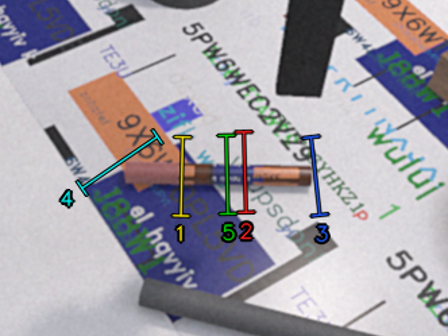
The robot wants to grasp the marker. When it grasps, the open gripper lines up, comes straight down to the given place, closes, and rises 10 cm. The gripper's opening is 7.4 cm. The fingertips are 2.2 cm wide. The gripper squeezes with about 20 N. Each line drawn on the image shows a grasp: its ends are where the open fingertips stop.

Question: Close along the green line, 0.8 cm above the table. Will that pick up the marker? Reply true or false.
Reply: true
